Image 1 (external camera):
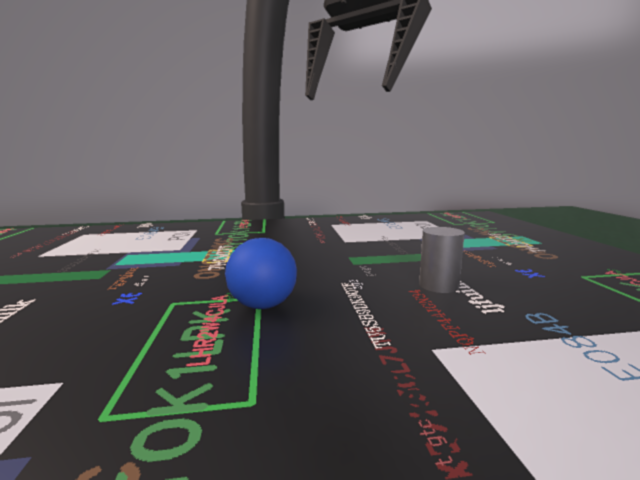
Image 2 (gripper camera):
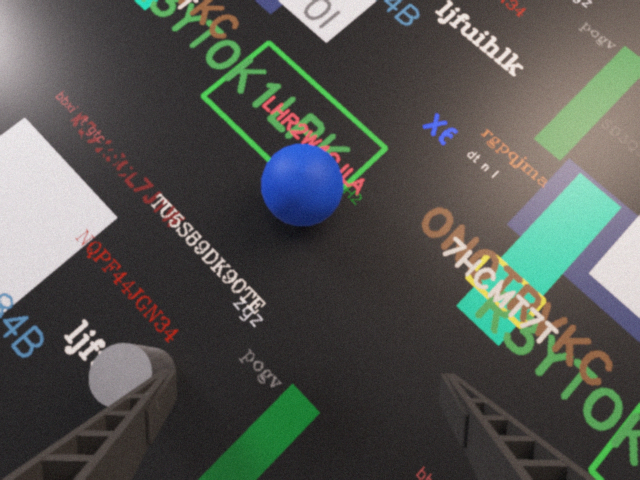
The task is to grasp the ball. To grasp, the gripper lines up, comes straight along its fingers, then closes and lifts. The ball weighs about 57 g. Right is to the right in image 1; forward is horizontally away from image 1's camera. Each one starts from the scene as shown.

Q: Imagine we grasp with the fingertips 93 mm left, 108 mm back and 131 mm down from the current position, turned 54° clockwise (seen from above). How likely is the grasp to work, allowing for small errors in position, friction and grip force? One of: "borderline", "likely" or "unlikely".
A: unlikely

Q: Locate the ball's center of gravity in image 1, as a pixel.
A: [261, 273]

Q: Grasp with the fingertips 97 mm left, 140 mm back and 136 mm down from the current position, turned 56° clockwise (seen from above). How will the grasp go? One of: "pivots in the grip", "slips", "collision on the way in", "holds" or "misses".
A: collision on the way in

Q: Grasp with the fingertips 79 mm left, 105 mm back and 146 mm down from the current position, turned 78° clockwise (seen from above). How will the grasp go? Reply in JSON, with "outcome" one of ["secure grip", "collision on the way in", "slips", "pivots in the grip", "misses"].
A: {"outcome": "secure grip"}

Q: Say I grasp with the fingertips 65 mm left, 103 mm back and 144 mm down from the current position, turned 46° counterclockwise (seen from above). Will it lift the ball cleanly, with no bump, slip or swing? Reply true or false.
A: true

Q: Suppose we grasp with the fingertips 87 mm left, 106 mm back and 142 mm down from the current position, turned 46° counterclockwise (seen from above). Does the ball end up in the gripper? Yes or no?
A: Yes

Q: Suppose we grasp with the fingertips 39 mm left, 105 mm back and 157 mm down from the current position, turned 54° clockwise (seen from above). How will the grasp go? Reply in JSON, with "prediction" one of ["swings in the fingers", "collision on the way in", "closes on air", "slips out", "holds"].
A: {"prediction": "closes on air"}

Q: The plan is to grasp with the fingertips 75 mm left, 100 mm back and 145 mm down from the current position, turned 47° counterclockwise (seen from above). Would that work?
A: Yes.
